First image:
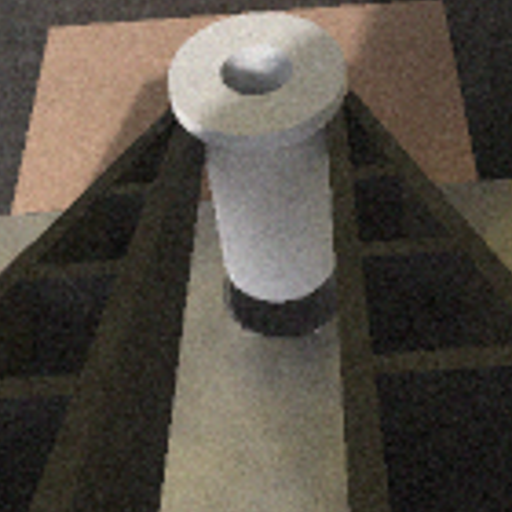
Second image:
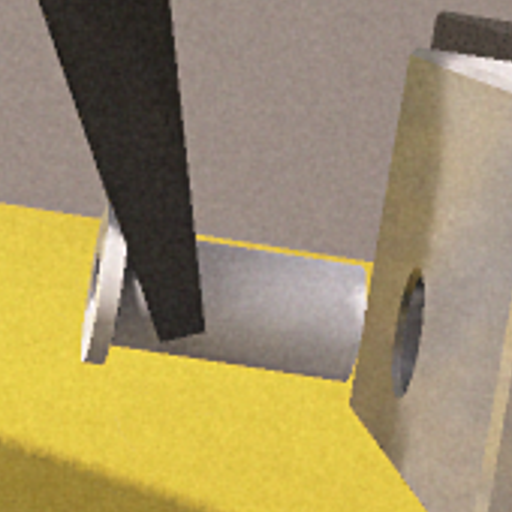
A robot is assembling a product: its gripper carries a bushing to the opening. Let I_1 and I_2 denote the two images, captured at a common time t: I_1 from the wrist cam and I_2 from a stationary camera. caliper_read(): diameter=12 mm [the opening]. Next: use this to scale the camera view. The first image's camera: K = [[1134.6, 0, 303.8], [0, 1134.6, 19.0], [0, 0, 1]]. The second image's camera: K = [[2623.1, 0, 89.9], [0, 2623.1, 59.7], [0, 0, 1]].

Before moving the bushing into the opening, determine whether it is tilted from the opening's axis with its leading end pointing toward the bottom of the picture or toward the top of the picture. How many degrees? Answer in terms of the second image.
0°
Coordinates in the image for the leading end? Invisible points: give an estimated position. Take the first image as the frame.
(281, 253)
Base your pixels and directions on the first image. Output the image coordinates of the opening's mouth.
(284, 286)
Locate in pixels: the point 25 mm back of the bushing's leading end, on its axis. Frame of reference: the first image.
(257, 79)
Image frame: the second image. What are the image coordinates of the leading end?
(352, 323)
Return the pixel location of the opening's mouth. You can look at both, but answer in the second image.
(407, 333)
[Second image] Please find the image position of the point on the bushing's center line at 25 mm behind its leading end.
(106, 284)
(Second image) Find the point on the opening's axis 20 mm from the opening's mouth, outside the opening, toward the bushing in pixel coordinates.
(211, 301)
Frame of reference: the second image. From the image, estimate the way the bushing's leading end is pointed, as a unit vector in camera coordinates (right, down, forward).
[0.99, 0.16, 0.06]
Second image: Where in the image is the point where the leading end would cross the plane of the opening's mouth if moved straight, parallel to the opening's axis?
(407, 332)
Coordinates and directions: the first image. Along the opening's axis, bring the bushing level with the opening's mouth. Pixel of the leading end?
(285, 286)
